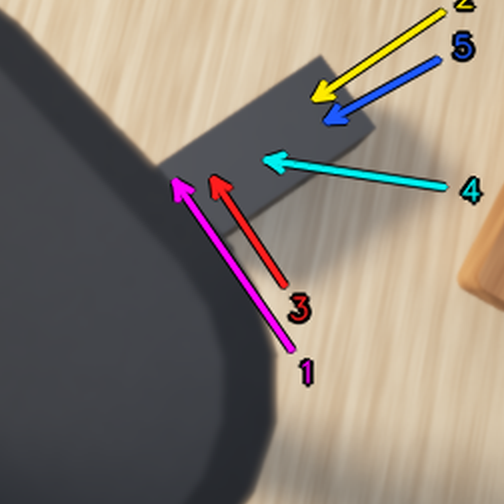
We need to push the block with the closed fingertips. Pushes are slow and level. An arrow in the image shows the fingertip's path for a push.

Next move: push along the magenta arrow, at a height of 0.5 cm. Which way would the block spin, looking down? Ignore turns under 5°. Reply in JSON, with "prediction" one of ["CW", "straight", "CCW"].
{"prediction": "CW"}

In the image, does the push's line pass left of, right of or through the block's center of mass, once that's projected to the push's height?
Left of it

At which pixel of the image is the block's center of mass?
[260, 157]

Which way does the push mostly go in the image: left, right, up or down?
up

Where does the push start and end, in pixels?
From [291, 349] to [175, 181]
